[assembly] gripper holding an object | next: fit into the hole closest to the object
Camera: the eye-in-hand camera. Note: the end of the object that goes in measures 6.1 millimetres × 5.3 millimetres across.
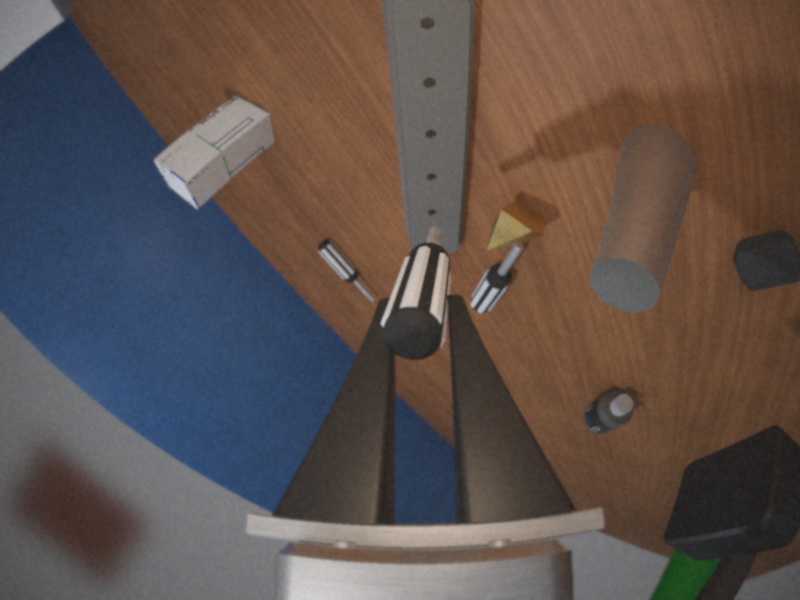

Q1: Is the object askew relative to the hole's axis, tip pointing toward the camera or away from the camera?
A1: away
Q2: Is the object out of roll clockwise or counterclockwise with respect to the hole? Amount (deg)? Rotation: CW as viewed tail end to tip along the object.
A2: Hard to tell from this view: somewhere between 7° clockwise and 24° counterclockwise. I'd look again from closer, or from another side.
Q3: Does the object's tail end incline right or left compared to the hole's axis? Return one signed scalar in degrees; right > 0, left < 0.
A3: -5
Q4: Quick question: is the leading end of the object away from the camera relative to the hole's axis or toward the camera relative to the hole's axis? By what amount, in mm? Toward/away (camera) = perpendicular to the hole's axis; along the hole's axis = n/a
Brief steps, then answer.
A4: Tip at (435, 231), hole at (431, 177)
Gap along the axis ≈ 43.8 mm
Pushed straight in, it lands at (431, 173)
Its miss has a component of 3.6 px toward the camera
Scale that way ≈ 1.27 px/mm
Offset = 3.6 / 1.27 = 2.8 mm
So: toward, 2.8 mm
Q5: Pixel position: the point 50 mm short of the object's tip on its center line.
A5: (426, 273)
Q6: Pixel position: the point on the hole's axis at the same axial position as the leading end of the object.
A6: (435, 235)
